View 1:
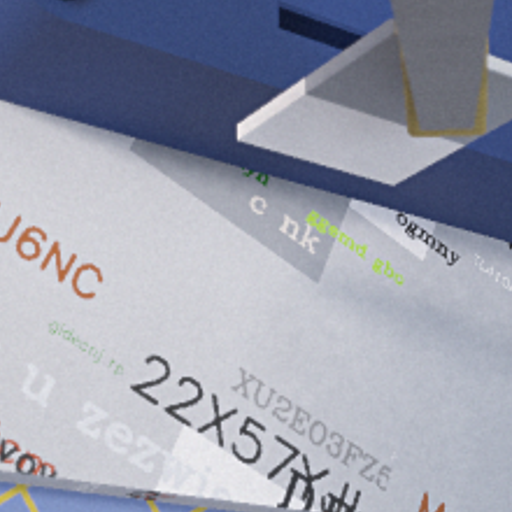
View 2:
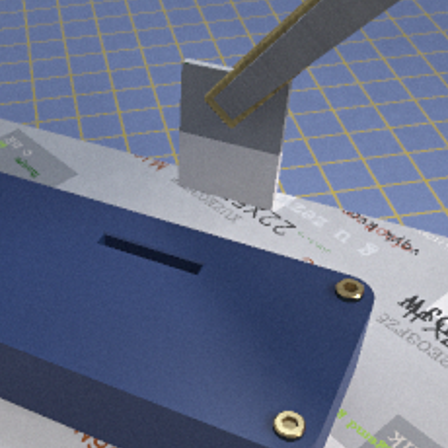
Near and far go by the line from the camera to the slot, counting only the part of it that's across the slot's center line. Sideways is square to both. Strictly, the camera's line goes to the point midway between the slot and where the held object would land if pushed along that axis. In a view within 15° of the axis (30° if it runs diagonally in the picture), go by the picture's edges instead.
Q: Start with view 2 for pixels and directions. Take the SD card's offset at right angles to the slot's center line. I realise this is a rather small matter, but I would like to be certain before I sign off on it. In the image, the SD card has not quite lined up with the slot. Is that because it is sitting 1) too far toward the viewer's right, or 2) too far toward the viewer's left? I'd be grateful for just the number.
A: 1
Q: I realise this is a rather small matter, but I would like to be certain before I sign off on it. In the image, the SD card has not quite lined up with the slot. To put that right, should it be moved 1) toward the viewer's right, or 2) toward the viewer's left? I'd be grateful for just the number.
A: 2
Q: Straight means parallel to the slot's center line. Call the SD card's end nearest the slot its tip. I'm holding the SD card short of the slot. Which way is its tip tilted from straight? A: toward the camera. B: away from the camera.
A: A
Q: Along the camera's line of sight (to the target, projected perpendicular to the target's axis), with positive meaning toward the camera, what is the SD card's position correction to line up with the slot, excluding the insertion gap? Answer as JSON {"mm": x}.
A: {"mm": 16.6}
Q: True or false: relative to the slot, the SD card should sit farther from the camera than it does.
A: False
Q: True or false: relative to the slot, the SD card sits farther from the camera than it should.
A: True
